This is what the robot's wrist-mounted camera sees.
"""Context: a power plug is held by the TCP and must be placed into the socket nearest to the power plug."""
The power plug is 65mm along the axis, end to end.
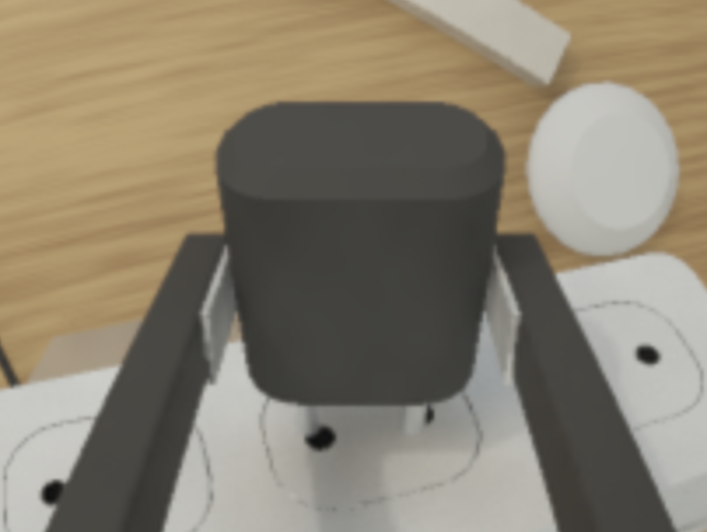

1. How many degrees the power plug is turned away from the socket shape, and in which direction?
15.9° clockwise

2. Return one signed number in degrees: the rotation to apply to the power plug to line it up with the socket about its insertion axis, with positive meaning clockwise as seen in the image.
-15.9

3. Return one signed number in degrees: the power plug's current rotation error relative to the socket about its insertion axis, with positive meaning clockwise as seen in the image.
15.9

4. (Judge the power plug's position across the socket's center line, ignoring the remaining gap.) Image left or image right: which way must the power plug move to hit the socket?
Image right

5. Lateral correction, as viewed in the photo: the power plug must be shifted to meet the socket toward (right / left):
Right

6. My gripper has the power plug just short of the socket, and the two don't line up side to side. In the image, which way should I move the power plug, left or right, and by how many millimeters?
Right, 1.8 mm
